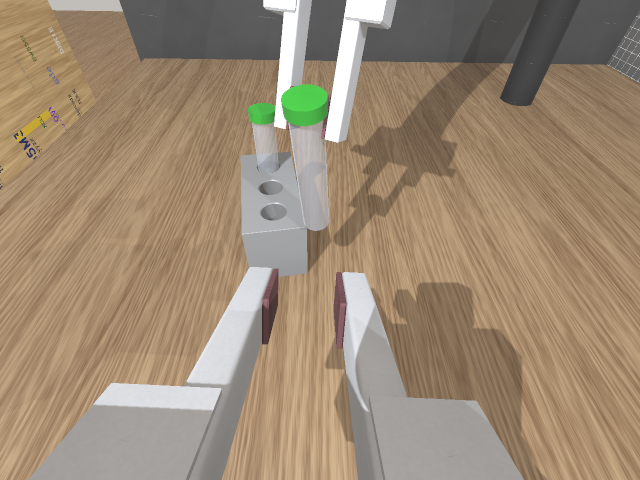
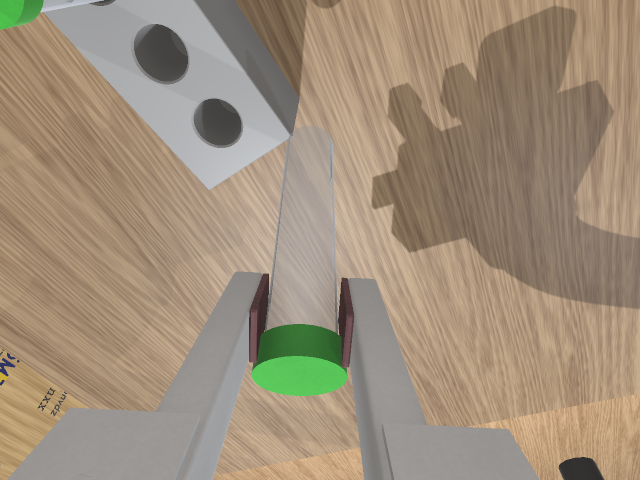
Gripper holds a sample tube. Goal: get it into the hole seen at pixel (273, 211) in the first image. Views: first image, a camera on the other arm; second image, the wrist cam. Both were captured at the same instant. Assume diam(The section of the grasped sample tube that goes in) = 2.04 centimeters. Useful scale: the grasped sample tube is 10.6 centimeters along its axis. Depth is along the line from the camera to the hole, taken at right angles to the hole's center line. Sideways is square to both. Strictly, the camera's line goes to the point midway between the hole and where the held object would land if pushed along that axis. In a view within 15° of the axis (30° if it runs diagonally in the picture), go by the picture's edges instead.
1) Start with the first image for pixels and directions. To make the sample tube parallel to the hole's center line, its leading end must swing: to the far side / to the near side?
Near side

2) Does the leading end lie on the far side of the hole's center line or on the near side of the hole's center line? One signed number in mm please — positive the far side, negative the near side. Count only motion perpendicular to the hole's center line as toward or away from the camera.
-26

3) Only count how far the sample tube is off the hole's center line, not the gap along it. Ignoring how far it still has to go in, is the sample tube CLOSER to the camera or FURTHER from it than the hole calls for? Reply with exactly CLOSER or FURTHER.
CLOSER

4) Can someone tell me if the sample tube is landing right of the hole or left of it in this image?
It's landing right of it.

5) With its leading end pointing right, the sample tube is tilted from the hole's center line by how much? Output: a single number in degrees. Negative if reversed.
4.7
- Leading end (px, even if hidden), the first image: (316, 221)
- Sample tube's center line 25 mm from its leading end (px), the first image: (314, 200)
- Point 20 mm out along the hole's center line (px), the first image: (271, 192)
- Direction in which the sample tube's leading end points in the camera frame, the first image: [0.05, 0.56, 0.83]
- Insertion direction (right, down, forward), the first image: [-0.02, 0.69, 0.72]
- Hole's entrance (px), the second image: (217, 123)
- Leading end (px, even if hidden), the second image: (310, 144)
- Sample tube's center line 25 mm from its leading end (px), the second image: (308, 179)
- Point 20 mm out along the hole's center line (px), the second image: (206, 140)
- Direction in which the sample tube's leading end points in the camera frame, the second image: [0.01, -0.73, 0.68]
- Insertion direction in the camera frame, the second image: [0.01, -0.60, 0.80]
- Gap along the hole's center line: 10 mm
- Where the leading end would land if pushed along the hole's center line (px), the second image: (310, 136)
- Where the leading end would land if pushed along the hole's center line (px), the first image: (316, 229)
